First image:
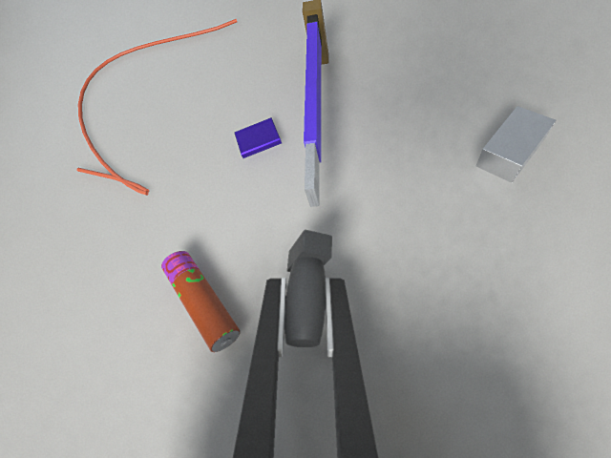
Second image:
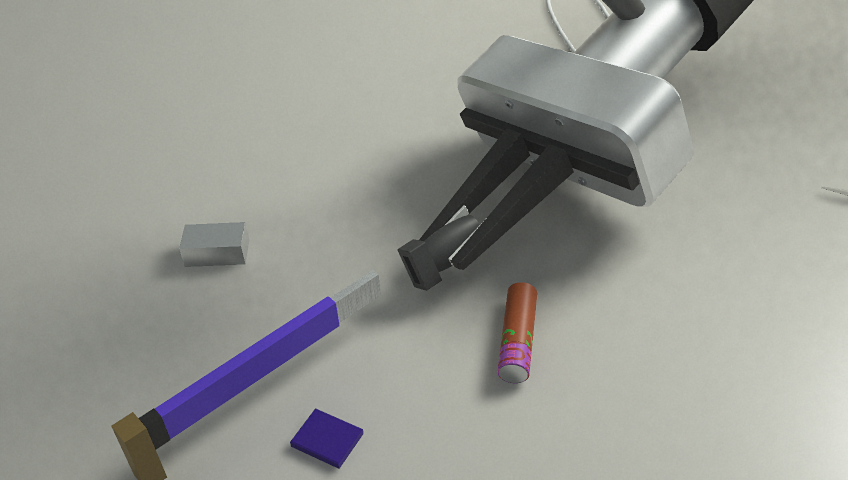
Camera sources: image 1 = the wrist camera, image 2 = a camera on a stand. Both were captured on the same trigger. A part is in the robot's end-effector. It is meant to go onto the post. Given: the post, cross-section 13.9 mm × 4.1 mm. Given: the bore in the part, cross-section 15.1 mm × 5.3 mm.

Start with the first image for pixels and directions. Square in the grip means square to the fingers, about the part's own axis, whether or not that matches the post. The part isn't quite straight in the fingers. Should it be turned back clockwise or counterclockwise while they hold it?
It should be turned back counterclockwise, 19 degrees.
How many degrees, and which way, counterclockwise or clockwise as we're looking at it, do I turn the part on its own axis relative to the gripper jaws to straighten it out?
19 degrees counterclockwise
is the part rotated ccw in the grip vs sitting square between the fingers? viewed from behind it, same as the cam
no
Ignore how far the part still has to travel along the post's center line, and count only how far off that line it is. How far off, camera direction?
4.8 mm too far from the camera.
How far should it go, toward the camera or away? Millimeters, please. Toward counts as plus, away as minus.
+4.8 mm
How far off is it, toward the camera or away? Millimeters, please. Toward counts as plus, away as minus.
-4.8 mm
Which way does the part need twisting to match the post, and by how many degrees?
Counterclockwise, 30°
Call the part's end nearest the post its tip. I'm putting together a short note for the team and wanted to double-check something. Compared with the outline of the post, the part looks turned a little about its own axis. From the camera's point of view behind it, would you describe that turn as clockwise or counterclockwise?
Clockwise
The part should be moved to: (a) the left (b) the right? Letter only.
b
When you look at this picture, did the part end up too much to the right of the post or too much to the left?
left
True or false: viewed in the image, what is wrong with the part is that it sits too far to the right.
False
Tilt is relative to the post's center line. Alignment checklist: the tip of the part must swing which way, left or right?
left
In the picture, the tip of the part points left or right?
right
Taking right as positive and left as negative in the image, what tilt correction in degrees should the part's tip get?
-3°
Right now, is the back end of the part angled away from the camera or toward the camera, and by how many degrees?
Toward the camera, 2 degrees
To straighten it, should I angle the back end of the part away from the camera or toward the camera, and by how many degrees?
Away from the camera, 2 degrees
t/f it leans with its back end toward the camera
true
